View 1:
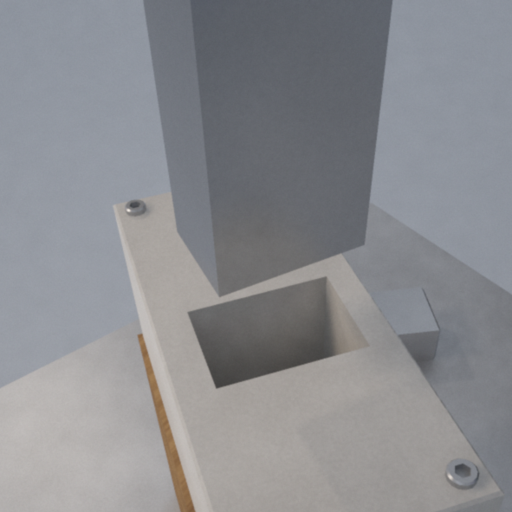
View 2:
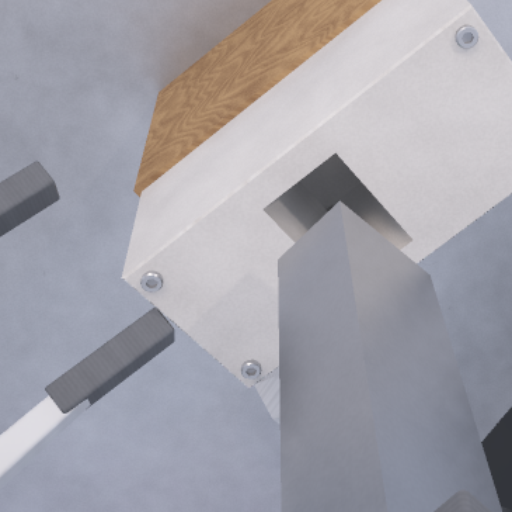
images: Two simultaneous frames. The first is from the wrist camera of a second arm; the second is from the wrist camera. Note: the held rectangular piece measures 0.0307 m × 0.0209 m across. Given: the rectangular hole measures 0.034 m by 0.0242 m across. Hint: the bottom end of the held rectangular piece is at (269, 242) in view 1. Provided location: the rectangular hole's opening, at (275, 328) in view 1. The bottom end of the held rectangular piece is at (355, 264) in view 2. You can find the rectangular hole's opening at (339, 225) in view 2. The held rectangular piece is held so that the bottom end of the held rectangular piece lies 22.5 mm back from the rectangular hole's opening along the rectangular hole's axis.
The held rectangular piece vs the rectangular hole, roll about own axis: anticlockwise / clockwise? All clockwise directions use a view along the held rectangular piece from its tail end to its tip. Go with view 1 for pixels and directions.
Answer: anticlockwise
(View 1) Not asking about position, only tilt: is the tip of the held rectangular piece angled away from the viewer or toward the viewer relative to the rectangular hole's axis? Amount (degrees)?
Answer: away, 3°
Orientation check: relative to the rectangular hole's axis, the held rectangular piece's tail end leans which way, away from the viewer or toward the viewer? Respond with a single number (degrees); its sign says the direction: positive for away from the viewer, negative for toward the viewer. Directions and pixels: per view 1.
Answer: -3
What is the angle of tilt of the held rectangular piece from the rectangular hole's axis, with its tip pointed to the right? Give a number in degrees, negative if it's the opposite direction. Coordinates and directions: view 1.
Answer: -1
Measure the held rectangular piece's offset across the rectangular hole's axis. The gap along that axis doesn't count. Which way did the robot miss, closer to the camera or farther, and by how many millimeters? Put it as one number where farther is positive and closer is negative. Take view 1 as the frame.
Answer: +1.5 mm
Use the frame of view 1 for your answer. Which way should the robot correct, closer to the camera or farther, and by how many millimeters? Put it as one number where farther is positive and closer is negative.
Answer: -1.5 mm
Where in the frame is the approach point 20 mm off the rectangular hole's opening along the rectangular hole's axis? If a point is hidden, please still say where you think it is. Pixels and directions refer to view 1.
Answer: (272, 257)
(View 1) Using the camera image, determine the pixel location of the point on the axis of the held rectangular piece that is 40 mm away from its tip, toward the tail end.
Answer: (265, 45)
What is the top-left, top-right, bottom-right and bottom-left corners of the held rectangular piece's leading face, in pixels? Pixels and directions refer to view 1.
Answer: (185, 238), (309, 196), (355, 247), (223, 295)
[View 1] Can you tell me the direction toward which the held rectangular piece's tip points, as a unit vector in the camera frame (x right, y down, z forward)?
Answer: [0.04, 0.67, 0.74]
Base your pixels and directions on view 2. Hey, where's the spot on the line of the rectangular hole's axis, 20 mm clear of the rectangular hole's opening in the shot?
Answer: (348, 263)
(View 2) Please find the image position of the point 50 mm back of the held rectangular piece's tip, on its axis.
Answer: (378, 407)
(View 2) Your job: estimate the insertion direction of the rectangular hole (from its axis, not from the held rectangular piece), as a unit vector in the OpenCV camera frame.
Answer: [-0.17, -0.41, 0.89]
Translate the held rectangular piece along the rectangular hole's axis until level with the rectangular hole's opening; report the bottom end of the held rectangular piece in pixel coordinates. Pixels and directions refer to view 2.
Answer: (344, 221)
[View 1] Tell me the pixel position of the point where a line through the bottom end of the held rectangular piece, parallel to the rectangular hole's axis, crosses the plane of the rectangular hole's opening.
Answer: (272, 323)
